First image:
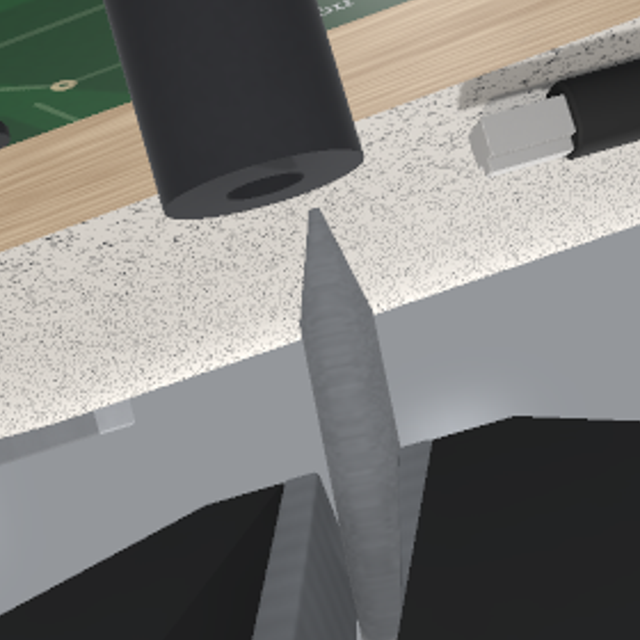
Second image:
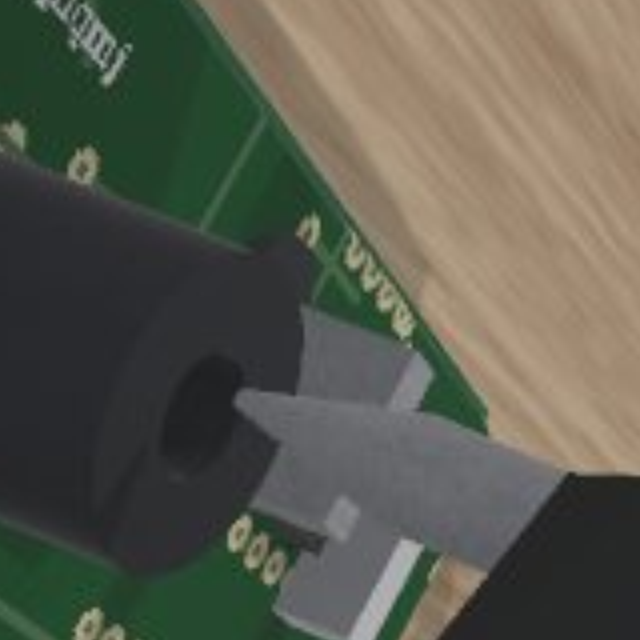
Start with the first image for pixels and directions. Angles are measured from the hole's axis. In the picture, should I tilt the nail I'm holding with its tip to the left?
Yes

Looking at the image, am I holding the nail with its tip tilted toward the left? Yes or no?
No

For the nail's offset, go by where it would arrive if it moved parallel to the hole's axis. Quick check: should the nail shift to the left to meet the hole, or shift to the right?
It should shift to the left.

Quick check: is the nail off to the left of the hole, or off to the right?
It's off to the right.

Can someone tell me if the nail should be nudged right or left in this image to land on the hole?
It should be nudged left.
